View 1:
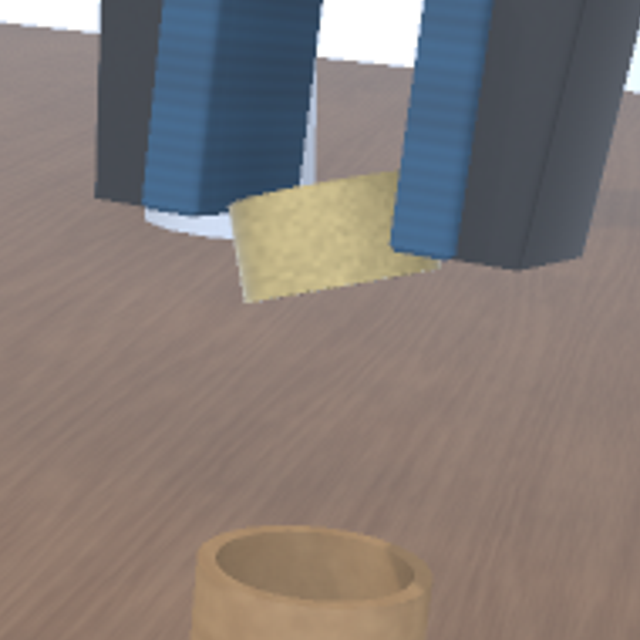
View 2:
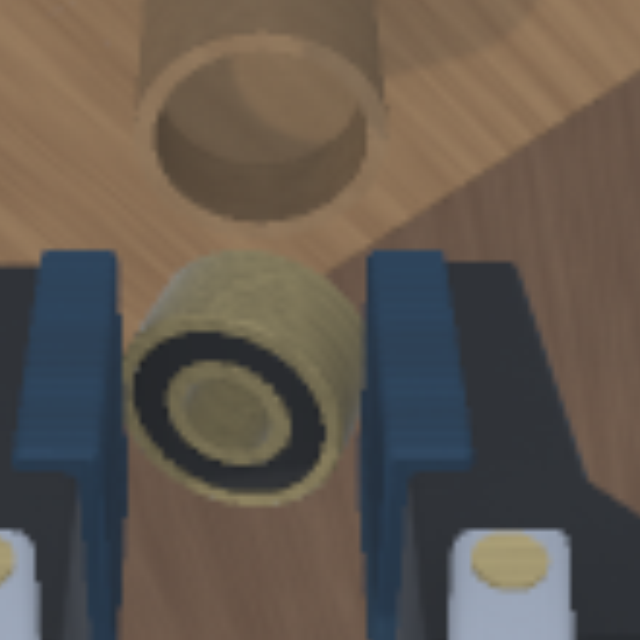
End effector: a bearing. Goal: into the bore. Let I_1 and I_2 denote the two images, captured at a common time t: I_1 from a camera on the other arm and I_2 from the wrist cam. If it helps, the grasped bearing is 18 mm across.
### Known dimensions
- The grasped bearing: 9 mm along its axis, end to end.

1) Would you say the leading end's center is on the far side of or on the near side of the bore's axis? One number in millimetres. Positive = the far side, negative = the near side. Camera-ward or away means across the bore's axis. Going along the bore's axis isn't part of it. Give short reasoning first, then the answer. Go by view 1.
View 1: leading end at (342, 286), bore at (314, 564)
View 2: leading end at (264, 347), bore at (261, 139)
Let g be the gap along the axis, d the offset away from view 1's camera, and s the offset to the right in view 1
s ≈ -0.1 mm
In view 1 it looks 25.3 mm out along the axis: 0.94 g + 0.34 d = 25.3
In view 2 it looks 16.2 mm out along the axis: 0.59 g - 0.75 d - 0.29 s = 16.2
Solving: g = 27.0 mm, d = -0.3 mm
Answer: -0.3
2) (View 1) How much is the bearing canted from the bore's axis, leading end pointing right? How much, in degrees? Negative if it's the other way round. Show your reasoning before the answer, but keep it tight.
Leading end at (342, 286)
10 mm back along its center line: (324, 175)
If it were straight, that would be at (354, 175)
The difference has a component of 29.9 px left
At about 11.24 px/mm, that's 29.9 / 11.24 = 2.7 mm
Its tail end leans asin(2.7 / 10) = 16° that way, so its leading end points right
Answer: 16
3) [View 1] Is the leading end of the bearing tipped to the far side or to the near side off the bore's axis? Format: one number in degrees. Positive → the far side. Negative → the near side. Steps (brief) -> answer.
If it were straight, the bearing would be seen about 78° from end-on
It's seen about 90° from end-on
Its tail end leans 90 - 78 = 12° to the far side, so its leading end points to the near side
Answer: -12
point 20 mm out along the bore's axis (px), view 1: (335, 360)
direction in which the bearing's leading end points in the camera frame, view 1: [0.17, 0.98, 0.13]
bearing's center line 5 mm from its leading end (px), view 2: (243, 384)
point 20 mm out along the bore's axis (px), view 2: (263, 286)
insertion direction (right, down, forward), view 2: [0.00, -0.65, 0.76]
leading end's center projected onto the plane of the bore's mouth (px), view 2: (261, 141)
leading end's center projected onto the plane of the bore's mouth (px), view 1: (314, 565)
